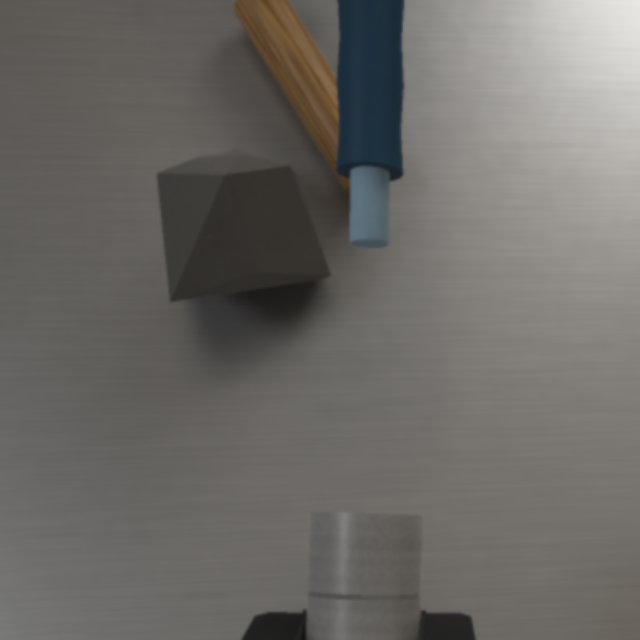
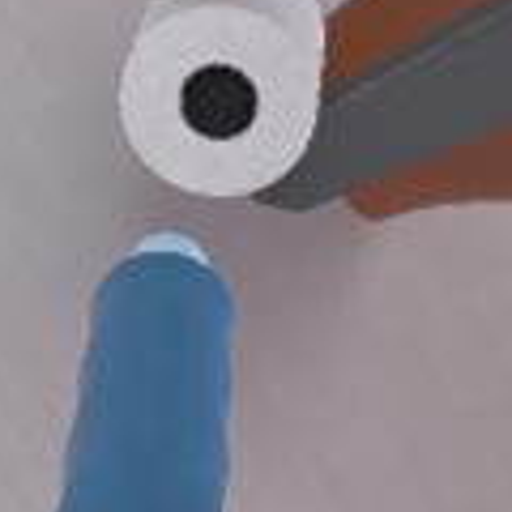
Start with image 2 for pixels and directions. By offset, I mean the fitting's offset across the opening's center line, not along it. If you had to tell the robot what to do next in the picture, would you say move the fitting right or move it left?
I'd say move it right.

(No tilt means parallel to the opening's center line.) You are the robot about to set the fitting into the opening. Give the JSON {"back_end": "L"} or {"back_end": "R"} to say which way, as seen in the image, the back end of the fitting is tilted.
{"back_end": "R"}

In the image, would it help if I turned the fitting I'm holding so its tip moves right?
Yes

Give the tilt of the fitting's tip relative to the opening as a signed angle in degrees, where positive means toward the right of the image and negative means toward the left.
-2°

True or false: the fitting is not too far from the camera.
False

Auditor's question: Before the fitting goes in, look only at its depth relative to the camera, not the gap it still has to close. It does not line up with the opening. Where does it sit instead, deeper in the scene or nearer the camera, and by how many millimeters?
Deeper in the scene, 1.9 mm
